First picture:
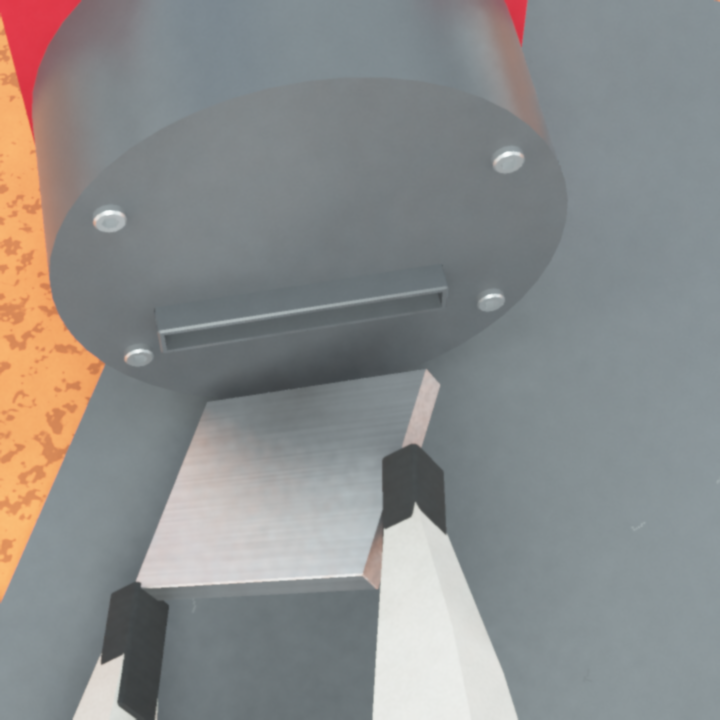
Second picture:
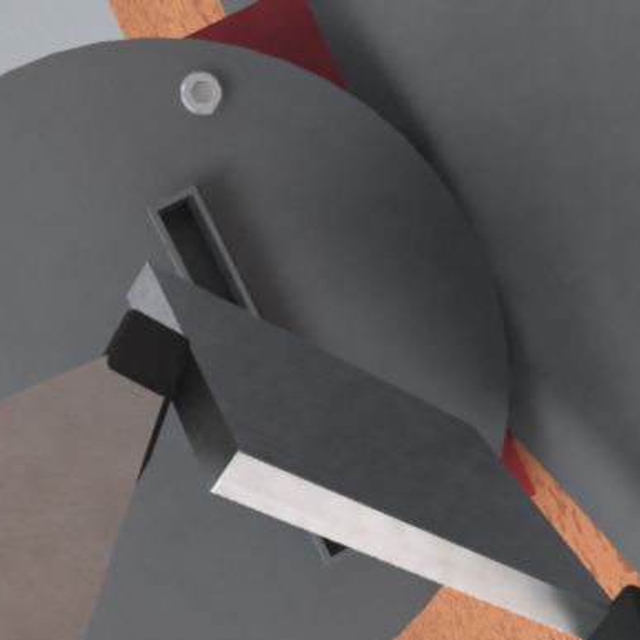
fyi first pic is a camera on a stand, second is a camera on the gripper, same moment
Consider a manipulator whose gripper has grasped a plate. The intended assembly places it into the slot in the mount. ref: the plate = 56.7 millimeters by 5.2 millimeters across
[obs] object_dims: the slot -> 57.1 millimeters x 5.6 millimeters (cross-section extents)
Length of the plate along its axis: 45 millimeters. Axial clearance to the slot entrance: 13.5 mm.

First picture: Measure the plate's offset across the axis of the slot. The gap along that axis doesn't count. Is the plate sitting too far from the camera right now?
Yes

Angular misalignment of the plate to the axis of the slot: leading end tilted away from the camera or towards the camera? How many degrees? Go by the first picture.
4 degrees away

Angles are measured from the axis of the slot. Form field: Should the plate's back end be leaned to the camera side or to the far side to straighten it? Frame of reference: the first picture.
The back end should be leaned 4° to the far side.

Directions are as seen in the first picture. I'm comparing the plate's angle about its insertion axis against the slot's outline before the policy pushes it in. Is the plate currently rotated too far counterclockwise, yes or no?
Yes.

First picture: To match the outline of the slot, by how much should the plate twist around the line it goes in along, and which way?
Clockwise, 35°.

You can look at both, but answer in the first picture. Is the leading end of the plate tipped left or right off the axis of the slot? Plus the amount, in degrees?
26 degrees right

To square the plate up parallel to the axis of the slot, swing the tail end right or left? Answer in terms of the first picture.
right
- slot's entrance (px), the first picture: x=305, y=321
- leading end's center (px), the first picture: x=318, y=393
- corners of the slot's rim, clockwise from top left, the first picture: x=164, y=335, x=442, y=291, x=441, y=307, x=167, y=350
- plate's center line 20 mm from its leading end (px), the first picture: x=289, y=475
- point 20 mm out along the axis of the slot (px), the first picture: x=322, y=404
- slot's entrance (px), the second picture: x=263, y=381
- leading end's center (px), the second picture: x=314, y=365
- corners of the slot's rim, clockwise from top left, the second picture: x=156, y=211, x=192, y=193, x=363, y=540, x=331, y=557
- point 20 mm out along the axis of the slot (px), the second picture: x=279, y=392
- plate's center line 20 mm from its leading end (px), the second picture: x=363, y=440
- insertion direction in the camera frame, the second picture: [-0.15, -0.17, 0.97]
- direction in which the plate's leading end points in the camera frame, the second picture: [-0.31, -0.55, 0.77]
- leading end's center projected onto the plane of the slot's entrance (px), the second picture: x=301, y=360
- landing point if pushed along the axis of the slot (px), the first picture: x=307, y=338

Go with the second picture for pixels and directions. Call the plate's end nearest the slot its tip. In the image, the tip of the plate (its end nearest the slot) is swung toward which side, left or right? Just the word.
left

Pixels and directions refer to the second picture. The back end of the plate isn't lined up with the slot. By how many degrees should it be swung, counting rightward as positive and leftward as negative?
-10°

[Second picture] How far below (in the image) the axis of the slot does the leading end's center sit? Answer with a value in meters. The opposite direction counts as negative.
-0.0031

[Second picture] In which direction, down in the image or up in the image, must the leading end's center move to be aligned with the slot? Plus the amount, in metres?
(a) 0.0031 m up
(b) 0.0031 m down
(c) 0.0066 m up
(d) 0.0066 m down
b
